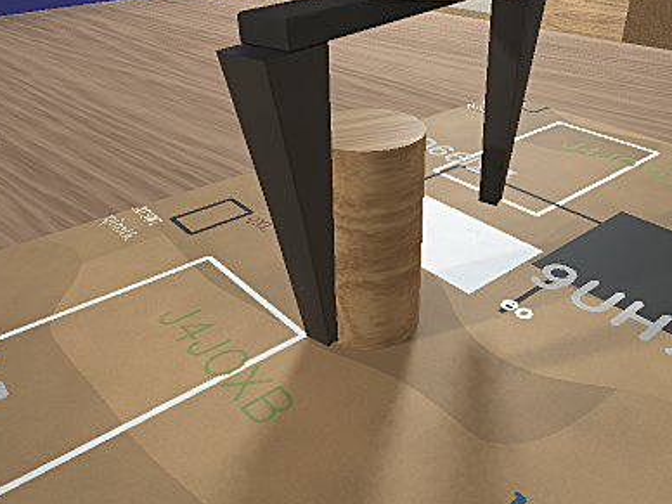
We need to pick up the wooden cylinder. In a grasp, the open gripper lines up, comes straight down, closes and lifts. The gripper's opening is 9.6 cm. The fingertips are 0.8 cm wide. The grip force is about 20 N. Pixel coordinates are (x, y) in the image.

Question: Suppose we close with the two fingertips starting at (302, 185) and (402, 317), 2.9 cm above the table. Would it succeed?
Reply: Yes.
